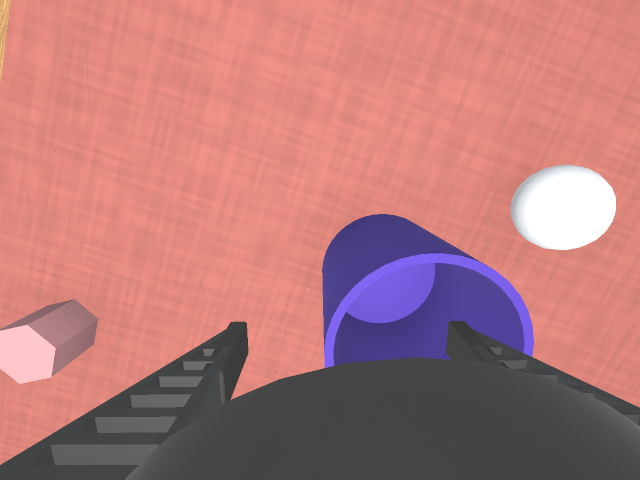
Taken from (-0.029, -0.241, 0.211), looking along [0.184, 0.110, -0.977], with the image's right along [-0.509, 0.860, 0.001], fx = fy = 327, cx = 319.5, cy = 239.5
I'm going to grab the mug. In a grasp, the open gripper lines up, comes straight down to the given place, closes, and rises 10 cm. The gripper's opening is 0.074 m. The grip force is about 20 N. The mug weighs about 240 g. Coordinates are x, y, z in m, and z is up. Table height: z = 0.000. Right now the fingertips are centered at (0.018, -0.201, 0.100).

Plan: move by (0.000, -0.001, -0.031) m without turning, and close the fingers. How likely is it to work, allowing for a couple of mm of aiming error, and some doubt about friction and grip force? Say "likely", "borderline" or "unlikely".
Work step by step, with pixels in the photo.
Open fingertips: (259, 302) and (418, 302)
Their height above the table: 0.069 m
Way in: clear.
The fingers overlap it by 0.032 m from their tips.
Width at the pads: 0.006 m
Once gripped, the pads press on it head-on.
Weight: about 240 g
Center of mass: (395, 306), 0.040 m horizontally from the middle of where it's gripped
The pads can hold that.
Answer: likely
